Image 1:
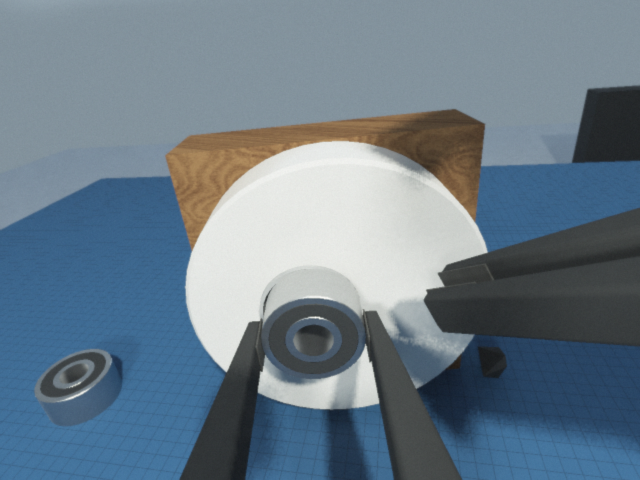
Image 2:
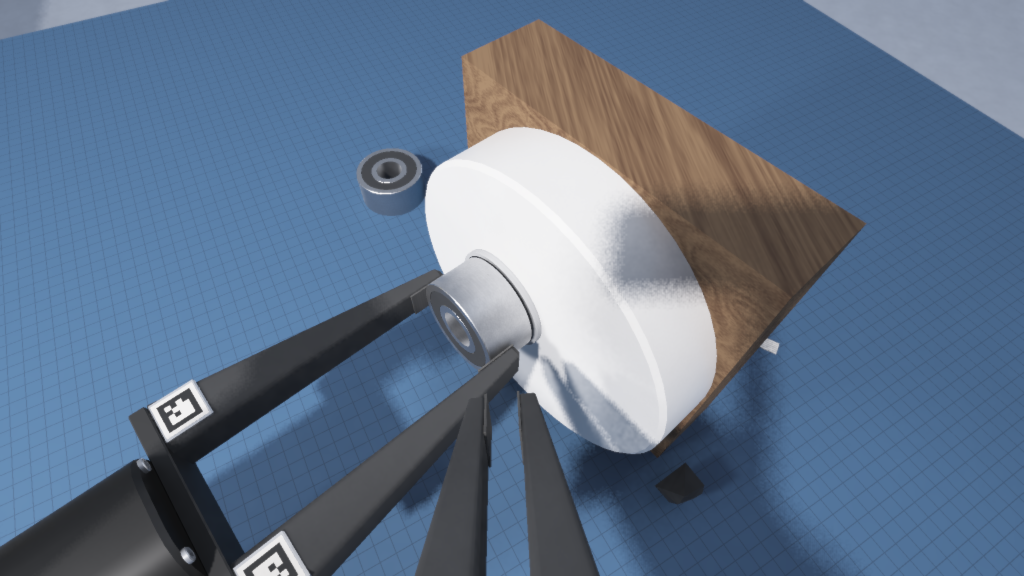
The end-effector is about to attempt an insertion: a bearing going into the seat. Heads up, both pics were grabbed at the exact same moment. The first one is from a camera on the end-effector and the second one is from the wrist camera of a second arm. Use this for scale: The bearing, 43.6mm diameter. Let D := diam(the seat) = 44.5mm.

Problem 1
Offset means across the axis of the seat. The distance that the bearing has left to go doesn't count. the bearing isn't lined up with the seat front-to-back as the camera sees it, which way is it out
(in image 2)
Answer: forward, toward the camera
